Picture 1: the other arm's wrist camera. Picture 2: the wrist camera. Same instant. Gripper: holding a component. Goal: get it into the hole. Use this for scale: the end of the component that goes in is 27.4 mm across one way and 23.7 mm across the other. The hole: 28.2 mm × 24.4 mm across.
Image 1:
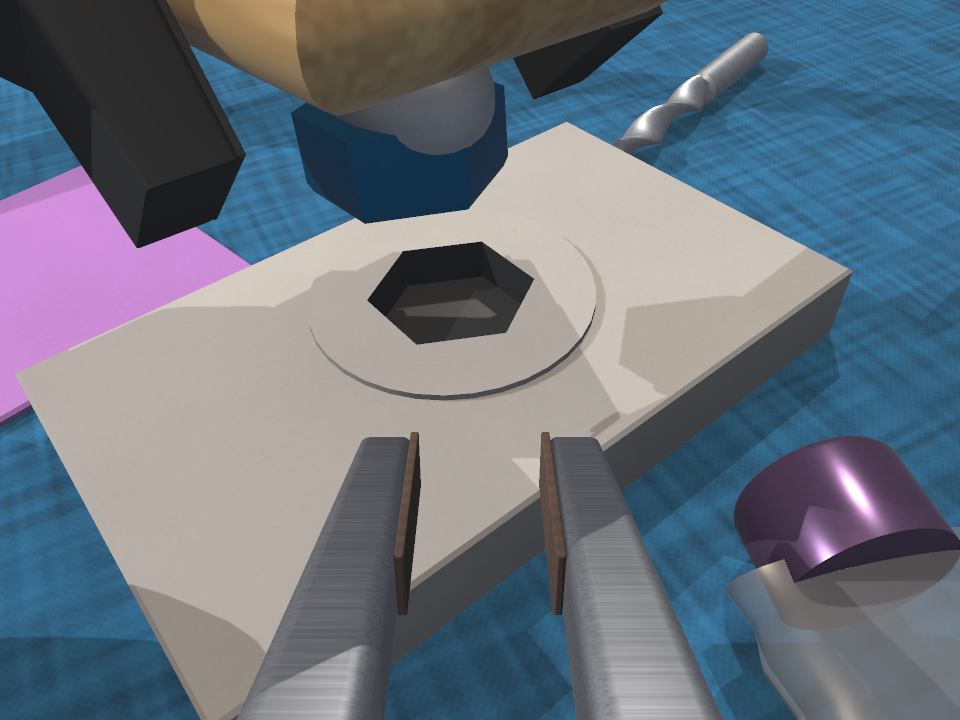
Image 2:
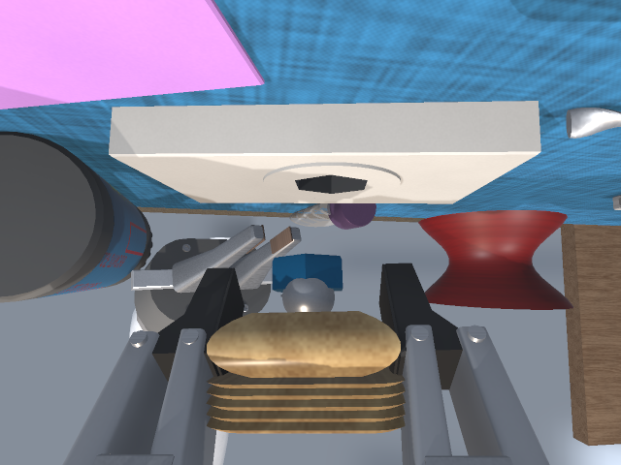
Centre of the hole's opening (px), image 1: (451, 289)
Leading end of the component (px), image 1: (409, 178)
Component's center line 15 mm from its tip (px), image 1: (394, 66)
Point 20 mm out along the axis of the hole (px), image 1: (443, 185)
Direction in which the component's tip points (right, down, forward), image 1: [0.08, 0.78, 0.62]
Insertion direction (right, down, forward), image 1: [0.04, 0.71, 0.70]
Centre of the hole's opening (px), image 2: (331, 185)
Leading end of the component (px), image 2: (308, 259)
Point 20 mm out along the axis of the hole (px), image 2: (330, 241)
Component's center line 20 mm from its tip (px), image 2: (309, 316)
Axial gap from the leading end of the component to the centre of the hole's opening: 26.2 mm
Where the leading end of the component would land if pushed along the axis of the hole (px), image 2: (309, 187)
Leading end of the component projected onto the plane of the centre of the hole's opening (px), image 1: (425, 321)
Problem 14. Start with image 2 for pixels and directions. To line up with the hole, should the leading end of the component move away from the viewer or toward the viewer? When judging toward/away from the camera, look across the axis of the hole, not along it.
Toward
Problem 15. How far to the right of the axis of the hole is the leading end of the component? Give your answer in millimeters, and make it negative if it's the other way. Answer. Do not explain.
-7.8
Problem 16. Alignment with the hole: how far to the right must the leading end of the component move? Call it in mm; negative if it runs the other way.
+7.8
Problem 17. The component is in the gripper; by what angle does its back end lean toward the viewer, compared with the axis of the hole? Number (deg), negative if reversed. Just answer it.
+7
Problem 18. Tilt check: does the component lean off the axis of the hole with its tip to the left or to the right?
Left
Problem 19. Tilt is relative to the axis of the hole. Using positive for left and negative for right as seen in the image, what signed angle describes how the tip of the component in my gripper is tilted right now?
2°
